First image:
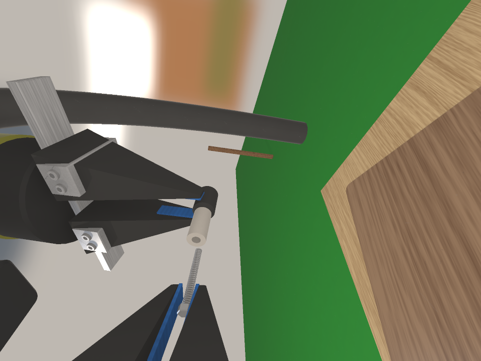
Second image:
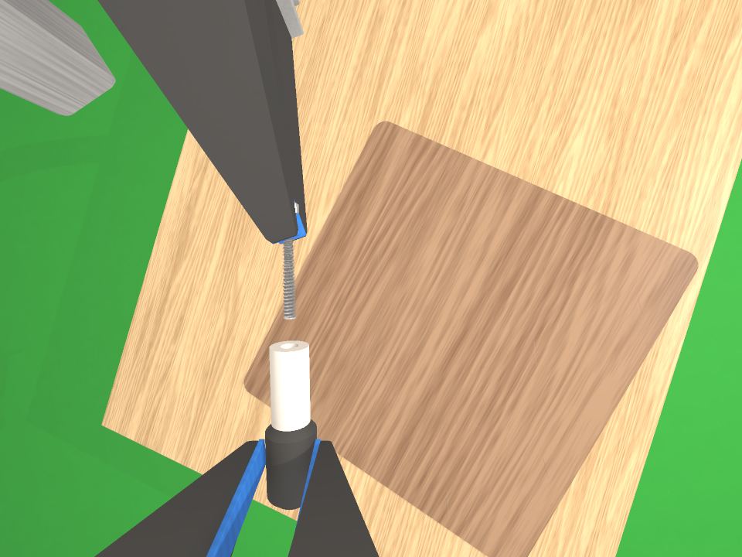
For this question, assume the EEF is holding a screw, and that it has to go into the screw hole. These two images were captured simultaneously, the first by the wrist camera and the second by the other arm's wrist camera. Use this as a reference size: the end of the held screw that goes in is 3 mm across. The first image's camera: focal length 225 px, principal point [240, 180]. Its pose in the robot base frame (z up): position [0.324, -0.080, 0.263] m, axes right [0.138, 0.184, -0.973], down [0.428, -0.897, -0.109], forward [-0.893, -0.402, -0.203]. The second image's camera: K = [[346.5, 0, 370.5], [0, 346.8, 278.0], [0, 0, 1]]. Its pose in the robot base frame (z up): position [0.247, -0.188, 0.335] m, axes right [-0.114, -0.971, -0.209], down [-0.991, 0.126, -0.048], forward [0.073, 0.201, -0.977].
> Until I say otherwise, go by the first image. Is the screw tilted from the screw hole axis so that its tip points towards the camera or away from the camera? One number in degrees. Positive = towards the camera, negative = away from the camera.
0

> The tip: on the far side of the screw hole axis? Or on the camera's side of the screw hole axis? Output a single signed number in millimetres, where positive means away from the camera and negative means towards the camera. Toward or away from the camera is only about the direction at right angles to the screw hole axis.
-1

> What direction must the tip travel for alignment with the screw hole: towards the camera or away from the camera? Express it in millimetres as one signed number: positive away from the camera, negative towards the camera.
1

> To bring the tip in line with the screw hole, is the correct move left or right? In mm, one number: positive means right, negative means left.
-2

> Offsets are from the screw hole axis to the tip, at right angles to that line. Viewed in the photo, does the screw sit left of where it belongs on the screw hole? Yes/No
No
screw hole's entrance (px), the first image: [196, 239]
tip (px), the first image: [198, 249]
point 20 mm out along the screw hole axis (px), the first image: [186, 278]
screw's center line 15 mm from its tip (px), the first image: [191, 281]
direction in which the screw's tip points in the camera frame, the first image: [0.03, -0.53, 0.85]
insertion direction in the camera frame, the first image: [0.03, -0.53, 0.85]
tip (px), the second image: [289, 318]
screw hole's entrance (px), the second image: [289, 345]
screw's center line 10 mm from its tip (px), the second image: [288, 276]
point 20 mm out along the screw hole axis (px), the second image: [287, 260]
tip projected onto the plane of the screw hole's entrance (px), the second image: [290, 343]
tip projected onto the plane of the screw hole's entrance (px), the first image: [201, 239]

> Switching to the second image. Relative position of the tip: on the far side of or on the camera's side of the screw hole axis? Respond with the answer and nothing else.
far side
